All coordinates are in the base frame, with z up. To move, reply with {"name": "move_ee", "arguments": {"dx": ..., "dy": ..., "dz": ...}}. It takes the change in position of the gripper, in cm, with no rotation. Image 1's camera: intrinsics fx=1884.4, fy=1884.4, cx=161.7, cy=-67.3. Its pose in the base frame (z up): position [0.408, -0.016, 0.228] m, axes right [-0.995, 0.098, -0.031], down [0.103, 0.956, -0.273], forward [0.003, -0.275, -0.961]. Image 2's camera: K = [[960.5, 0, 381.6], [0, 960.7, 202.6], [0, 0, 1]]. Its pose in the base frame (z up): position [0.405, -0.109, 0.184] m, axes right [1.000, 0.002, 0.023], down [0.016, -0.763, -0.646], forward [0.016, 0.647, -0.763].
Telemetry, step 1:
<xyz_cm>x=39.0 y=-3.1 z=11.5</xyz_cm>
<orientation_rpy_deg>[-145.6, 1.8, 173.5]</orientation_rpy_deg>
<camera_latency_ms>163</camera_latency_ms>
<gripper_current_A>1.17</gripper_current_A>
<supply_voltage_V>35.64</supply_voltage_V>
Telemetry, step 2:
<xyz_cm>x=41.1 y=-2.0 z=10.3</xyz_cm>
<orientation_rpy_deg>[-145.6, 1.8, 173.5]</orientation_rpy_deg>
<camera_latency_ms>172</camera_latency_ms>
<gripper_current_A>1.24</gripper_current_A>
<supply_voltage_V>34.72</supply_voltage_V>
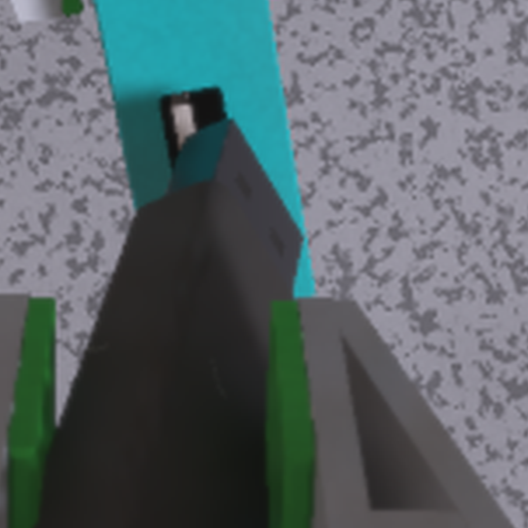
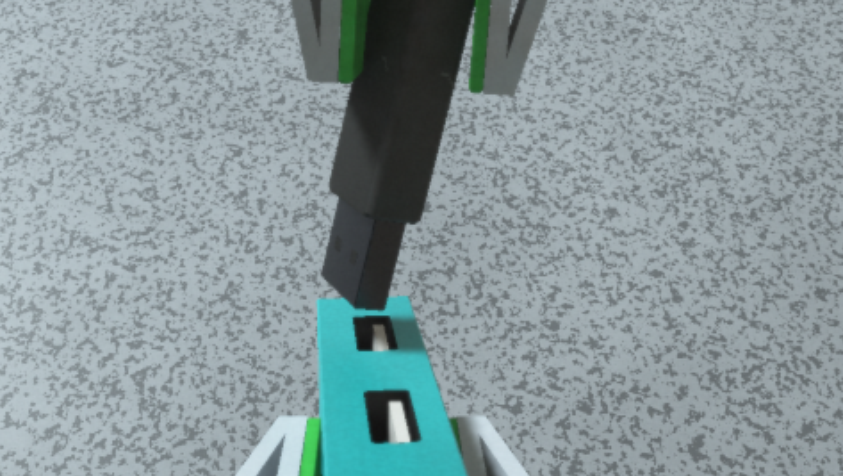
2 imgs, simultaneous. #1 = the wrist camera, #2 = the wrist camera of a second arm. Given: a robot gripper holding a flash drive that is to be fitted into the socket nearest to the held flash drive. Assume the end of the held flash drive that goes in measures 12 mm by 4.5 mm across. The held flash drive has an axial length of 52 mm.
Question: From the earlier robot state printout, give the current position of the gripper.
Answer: x=41.1 y=-2.0 z=10.3
